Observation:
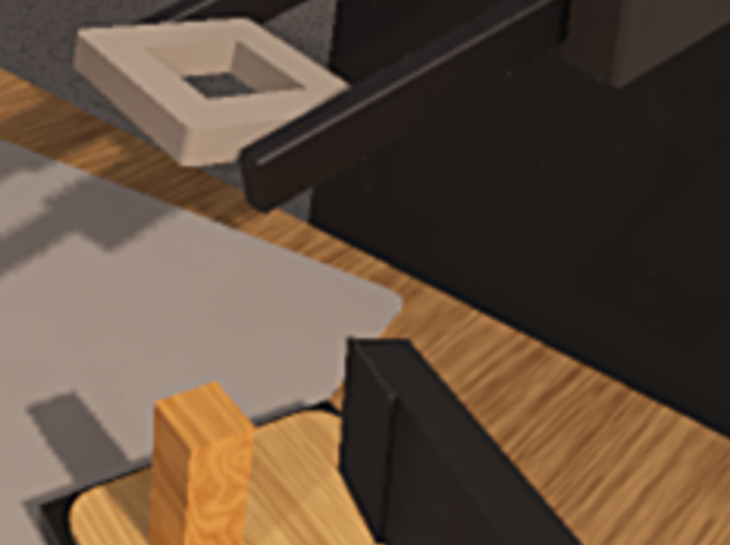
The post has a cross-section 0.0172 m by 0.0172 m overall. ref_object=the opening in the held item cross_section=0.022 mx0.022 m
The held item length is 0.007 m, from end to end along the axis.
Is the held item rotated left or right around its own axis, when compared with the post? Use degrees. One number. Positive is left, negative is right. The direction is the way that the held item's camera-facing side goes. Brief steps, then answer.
Across its leading end, its midline runs from [121, 112] to [299, 92]
Matched to the post, that would run from [118, 109] to [302, 94]
So it's rolled about 3° right
Final answer: -3

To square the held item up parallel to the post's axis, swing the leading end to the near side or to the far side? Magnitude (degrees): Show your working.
If it were straight, the held item would be seen about 64° from end-on
It's seen about 66° from end-on
Its back end leans 66 - 64 = 2° to the far side, so its leading end points to the near side
Final answer: far side, 2 degrees

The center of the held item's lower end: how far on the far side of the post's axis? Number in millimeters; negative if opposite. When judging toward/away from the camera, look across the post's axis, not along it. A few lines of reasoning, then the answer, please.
Leading end at [215, 101], post at [204, 414]
Gap along the axis ≈ 85.5 mm
Pushed straight on, it lands at [192, 436]
Its miss has a component of 23.5 px to the near side
Scale that way ≈ 3.08 px/mm
Offset = 23.5 / 3.08 = 7.6 mm
Final answer: -7.6

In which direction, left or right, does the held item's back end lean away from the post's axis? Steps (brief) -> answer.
Leading end at [215, 101]
10 mm back along its center line: [226, 52]
If it were straight, that would be at [218, 51]
The difference has a component of 8.2 px right
At about 5.58 px/mm, that's 8.2 / 5.58 = 1.5 mm
Its back end leans asin(1.5 / 10) = 9° that way, so its leading end points left
Final answer: right

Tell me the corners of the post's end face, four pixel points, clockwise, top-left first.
[154, 402], [216, 380], [255, 426], [190, 450]

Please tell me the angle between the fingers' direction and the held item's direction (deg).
66 degrees

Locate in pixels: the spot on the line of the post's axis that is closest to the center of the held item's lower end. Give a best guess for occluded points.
[228, 85]

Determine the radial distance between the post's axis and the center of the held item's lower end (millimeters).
7.9 mm
